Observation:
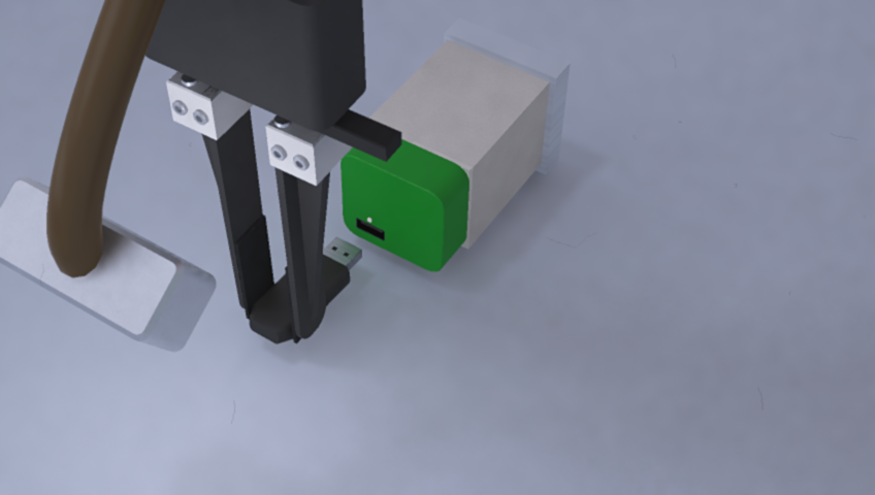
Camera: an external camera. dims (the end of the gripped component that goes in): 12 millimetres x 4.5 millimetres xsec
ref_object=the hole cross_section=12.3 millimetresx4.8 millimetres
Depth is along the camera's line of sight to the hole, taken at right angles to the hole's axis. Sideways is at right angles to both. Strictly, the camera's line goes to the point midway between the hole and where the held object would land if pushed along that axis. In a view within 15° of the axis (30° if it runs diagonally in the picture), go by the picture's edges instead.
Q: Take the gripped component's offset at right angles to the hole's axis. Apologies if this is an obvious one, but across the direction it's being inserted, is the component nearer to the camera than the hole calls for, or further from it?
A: further
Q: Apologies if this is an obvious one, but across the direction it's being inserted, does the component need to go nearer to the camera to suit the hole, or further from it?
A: nearer
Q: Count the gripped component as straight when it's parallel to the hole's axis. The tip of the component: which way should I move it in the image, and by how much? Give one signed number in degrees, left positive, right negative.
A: 2°
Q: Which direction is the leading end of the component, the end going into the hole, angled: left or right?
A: right
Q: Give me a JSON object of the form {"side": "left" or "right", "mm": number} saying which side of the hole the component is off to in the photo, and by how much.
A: {"side": "left", "mm": 1}
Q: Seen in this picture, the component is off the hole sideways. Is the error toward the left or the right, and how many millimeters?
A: Toward the left, 1 mm
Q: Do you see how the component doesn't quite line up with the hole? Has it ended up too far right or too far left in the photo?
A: It's ended up too far left.
